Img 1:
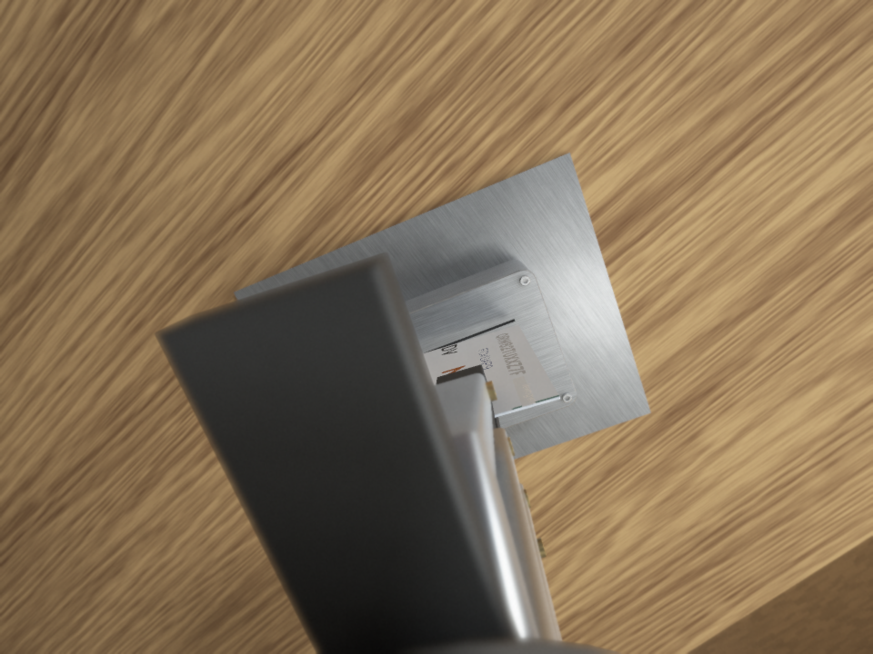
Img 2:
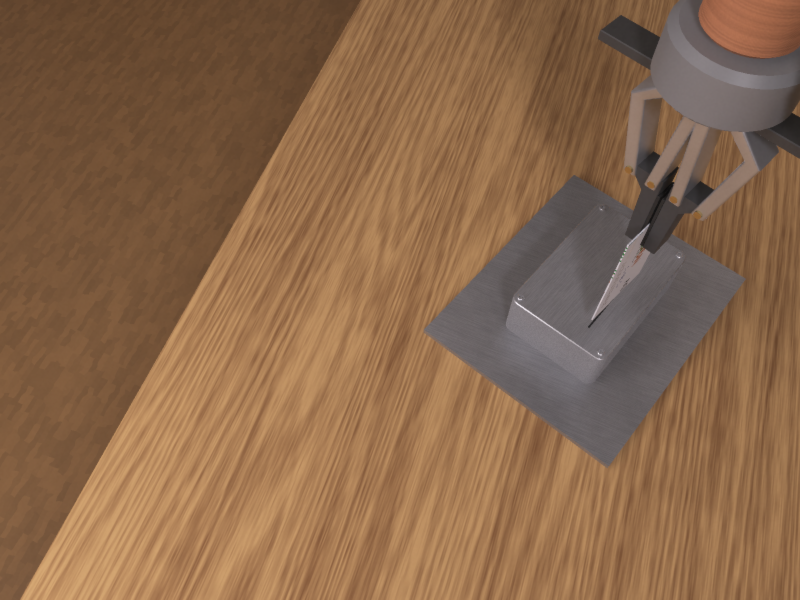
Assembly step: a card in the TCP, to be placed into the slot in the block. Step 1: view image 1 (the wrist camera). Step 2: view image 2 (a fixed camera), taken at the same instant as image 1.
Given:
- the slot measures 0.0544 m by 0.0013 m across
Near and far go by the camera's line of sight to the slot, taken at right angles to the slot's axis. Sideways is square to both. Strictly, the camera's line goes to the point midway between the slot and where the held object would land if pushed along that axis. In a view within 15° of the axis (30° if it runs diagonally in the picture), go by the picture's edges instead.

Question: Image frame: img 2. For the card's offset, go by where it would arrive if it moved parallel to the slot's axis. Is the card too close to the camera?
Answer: Yes.
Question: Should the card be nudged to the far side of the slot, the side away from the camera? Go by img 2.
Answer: Yes
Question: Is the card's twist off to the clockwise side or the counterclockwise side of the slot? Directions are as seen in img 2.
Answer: clockwise
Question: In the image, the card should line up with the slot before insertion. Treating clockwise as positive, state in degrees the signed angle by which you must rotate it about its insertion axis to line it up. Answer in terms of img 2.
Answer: -4°
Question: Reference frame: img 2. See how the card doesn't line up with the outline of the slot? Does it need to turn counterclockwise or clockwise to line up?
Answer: counterclockwise
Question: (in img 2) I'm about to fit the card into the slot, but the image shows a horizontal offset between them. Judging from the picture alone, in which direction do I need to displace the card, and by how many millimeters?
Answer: Left, 1.8 mm.
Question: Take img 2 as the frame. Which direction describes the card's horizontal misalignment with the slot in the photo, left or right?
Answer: Right
